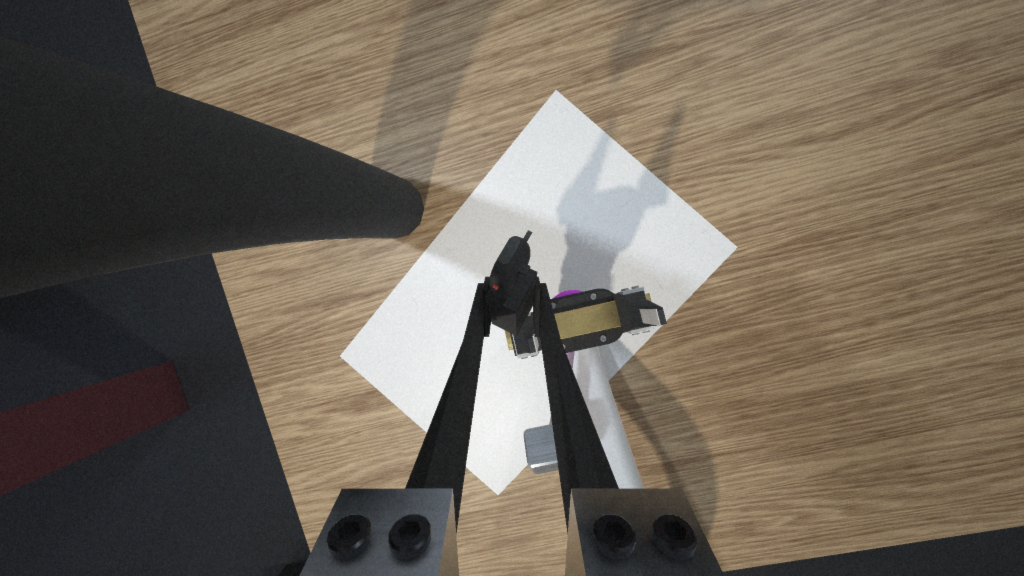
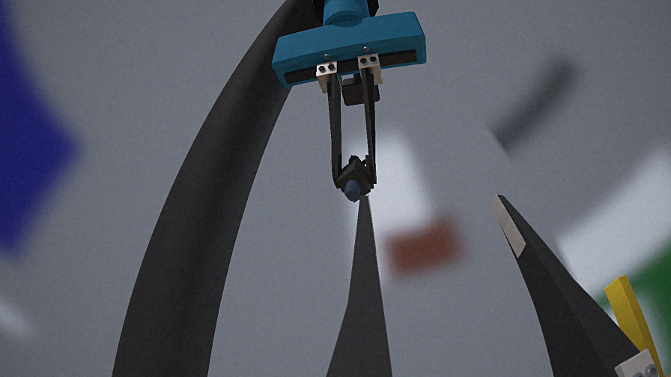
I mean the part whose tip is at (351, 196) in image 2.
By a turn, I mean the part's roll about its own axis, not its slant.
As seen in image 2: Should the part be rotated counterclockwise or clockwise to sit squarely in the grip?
clockwise
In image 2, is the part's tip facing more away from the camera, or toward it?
toward
